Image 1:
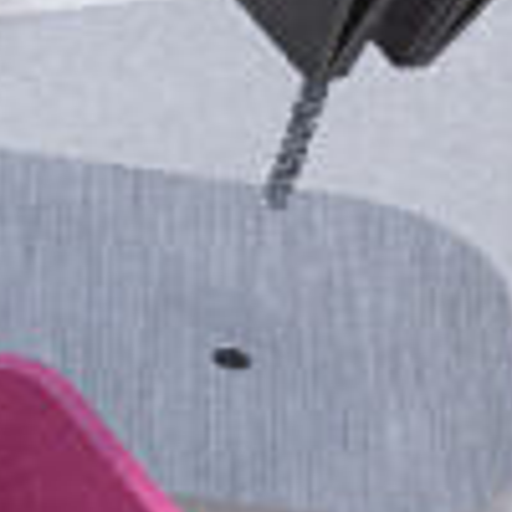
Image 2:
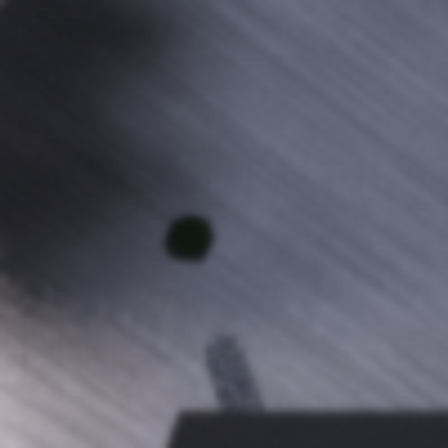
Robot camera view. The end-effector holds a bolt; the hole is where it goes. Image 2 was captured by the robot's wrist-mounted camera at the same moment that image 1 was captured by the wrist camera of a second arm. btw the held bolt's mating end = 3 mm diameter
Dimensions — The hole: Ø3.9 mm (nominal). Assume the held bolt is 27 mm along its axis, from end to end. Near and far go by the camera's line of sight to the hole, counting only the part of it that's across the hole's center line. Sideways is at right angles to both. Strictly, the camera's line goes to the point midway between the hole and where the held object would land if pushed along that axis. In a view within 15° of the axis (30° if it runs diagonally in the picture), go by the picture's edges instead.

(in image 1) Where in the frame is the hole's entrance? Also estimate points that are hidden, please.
x=232, y=357
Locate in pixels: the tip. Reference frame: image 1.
x=274, y=204
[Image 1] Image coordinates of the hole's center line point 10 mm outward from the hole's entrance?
x=249, y=279
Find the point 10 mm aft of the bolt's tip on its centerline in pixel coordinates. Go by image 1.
x=304, y=117
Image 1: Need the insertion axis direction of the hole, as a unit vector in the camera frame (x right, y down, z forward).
[-0.12, 0.76, 0.64]
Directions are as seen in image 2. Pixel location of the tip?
x=222, y=349
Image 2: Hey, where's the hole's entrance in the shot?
x=190, y=240
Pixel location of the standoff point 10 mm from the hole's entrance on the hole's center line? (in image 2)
x=212, y=289
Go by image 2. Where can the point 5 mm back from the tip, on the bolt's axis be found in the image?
x=236, y=391
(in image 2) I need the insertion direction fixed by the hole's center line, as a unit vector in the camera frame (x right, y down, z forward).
[-0.23, -0.16, 0.96]
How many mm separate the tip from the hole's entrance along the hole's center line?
20.1 mm
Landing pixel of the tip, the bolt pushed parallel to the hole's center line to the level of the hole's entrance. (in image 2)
x=175, y=242
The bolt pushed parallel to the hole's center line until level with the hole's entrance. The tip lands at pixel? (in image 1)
x=239, y=363
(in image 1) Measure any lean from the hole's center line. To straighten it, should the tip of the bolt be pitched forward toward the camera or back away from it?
The tip should be pitched back away from the camera.
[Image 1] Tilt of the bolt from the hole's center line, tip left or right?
Left
